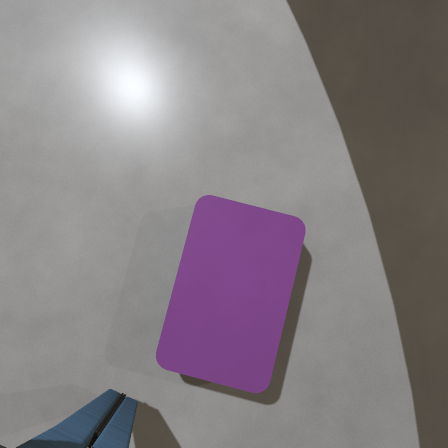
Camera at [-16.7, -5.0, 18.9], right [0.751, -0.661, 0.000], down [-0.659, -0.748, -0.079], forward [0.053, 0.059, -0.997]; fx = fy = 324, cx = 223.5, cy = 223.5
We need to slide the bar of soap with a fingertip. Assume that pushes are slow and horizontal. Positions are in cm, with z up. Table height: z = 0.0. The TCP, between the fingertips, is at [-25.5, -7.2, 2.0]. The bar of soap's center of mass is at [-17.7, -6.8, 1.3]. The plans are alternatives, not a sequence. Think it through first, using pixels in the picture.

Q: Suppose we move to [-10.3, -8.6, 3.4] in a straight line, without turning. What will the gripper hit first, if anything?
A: Path of the gripper's tip: [121, 400] to [372, 217]
Height above the table: 2.0 cm to 3.4 cm
After 2.5 cm, a finger hits the bar of soap at [163, 368].
Answer: The bar of soap

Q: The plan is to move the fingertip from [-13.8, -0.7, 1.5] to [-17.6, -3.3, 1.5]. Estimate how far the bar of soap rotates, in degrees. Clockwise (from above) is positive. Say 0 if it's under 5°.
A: Center of mass: [231, 288]
Path: [211, 155] to [190, 236]
Looking along the push, its line passes 2.8 cm right of the center of mass.
Pushing on the right turns it counterclockwise.
Answer: -13

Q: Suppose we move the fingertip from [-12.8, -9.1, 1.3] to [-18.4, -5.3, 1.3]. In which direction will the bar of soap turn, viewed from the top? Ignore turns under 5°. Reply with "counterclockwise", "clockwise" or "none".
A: Center of mass: [231, 288]
Path: [327, 259] to [204, 274]
Looking along the push, its line passes 0.9 cm right of the center of mass.
Pushing on the right turns it counterclockwise.
Answer: counterclockwise

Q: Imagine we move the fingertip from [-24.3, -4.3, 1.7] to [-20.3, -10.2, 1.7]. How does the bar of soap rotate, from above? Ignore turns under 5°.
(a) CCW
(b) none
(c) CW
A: Center of mass: [231, 288]
Path: [103, 337] to [238, 372]
Looking along the push, its line passes 4.0 cm right of the center of mass.
Pushing on the right turns it counterclockwise.
Answer: a
